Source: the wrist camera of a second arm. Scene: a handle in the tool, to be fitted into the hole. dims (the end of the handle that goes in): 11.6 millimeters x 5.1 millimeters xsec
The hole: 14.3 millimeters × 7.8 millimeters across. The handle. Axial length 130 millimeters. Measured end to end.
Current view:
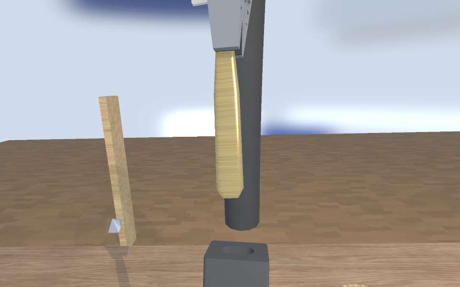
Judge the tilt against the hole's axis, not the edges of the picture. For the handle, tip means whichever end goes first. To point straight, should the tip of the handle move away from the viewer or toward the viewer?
away
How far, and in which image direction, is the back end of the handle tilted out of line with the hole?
3.4° to the left
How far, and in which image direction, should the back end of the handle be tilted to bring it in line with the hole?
3.4° to the right
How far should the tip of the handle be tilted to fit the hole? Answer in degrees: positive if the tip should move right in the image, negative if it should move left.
-3.4°
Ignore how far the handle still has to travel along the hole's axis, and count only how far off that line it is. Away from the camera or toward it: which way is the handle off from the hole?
toward
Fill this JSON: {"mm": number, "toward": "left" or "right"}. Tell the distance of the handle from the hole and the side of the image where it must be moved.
{"mm": 3.5, "toward": "right"}
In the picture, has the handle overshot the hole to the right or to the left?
It has overshot to the left.
